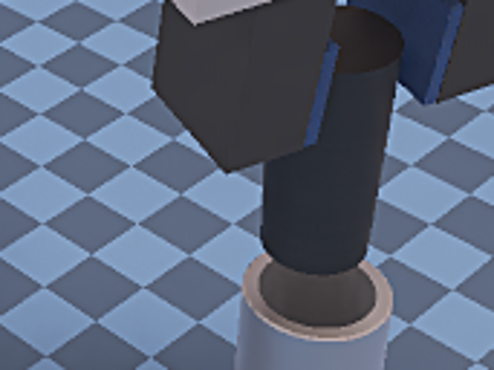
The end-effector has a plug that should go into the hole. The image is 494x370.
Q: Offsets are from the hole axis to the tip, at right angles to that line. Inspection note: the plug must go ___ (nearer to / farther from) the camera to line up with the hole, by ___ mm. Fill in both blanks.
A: Nearer to, 3.3 mm
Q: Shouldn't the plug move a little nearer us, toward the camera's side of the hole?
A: Yes
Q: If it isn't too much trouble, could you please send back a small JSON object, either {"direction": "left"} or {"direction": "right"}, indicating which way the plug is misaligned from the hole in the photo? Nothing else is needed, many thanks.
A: {"direction": "left"}
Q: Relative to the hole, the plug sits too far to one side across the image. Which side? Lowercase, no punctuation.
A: left
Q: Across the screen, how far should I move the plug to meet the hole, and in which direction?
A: 1.3 mm to the right
